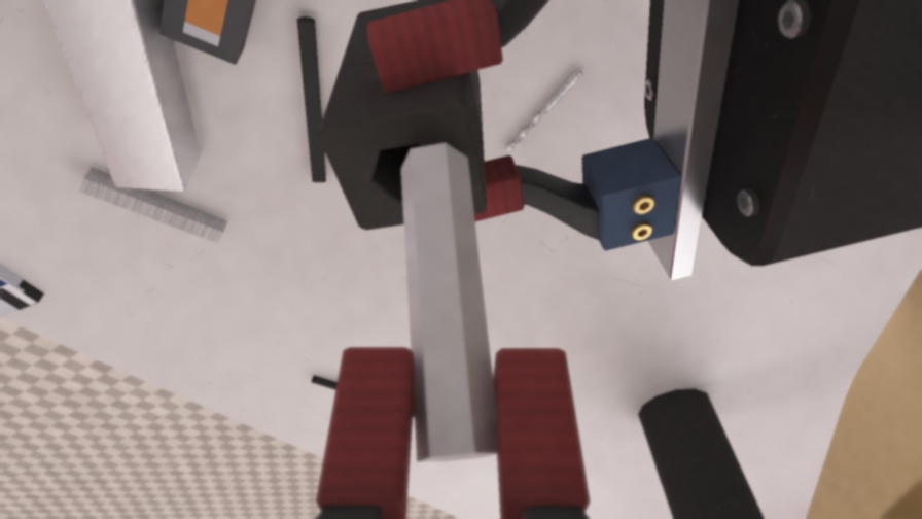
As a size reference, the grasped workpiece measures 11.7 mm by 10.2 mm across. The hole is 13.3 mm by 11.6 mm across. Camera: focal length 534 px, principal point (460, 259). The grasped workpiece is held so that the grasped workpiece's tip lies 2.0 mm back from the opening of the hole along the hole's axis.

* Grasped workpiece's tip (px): (434, 163)
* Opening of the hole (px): (407, 174)
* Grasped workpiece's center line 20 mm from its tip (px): (443, 269)
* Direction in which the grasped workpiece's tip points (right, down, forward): [-0.09, -0.91, 0.41]
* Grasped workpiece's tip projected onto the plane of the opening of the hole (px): (434, 156)

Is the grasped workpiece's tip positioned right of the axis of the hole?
Yes

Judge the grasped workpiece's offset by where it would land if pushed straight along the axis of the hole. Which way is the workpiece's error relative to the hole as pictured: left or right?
Right

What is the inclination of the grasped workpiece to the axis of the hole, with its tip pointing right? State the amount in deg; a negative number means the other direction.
-7

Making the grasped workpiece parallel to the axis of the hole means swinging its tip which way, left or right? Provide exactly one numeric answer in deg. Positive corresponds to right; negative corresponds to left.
7

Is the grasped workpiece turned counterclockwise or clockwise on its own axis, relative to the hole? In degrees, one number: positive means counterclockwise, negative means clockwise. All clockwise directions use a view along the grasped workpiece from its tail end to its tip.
-1

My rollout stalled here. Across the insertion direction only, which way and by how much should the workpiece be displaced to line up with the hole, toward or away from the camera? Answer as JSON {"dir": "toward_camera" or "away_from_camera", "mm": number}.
{"dir": "away_from_camera", "mm": 4.6}

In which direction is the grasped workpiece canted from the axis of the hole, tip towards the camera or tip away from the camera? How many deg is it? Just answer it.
19 degrees towards

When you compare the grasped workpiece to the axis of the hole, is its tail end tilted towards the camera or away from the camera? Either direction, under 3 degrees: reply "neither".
Away
